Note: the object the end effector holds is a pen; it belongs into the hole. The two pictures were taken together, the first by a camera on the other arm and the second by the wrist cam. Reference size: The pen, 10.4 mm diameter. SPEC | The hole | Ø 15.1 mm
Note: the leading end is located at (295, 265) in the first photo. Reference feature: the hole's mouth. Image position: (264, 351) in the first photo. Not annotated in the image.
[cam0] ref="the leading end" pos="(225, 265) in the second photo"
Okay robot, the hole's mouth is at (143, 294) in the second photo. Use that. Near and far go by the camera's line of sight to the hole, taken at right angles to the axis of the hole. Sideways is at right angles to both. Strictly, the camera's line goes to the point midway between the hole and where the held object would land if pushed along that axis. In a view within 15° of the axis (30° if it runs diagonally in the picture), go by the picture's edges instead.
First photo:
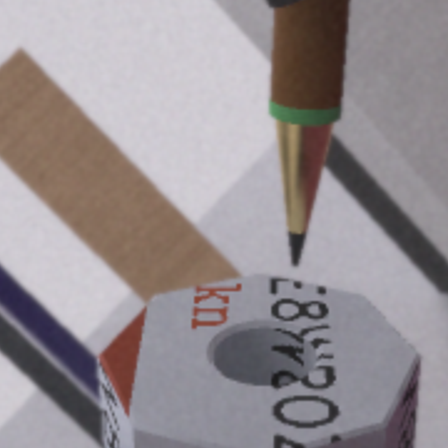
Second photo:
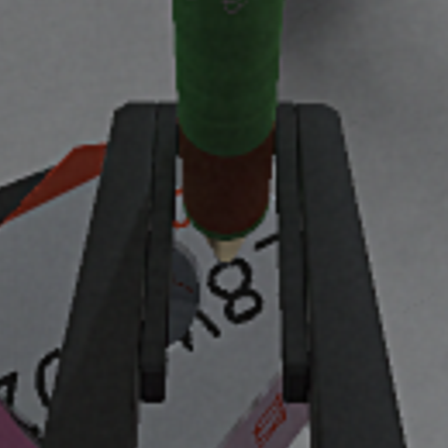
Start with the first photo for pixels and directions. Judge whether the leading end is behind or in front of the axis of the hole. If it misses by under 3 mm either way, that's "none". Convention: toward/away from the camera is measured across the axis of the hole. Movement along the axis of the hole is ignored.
Behind

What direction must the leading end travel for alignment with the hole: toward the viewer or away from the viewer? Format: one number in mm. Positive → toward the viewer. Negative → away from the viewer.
11

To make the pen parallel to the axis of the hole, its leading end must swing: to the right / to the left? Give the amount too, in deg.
Right, 3 degrees

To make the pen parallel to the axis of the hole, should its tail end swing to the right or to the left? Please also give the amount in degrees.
Left, 3 degrees

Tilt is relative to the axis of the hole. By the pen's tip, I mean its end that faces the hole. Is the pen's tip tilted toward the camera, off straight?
Yes.

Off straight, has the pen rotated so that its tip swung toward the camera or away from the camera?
Toward the camera

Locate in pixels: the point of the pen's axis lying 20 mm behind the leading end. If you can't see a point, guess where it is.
(303, 139)

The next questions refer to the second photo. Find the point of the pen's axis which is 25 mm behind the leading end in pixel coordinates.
(226, 193)

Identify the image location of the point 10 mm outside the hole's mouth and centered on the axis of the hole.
(133, 268)

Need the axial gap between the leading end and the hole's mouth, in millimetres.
8 mm

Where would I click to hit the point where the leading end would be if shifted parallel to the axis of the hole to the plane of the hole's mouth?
(231, 286)

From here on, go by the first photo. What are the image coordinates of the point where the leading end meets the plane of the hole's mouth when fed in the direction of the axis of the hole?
(294, 311)

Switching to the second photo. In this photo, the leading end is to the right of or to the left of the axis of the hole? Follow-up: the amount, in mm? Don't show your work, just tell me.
Right, 11 mm
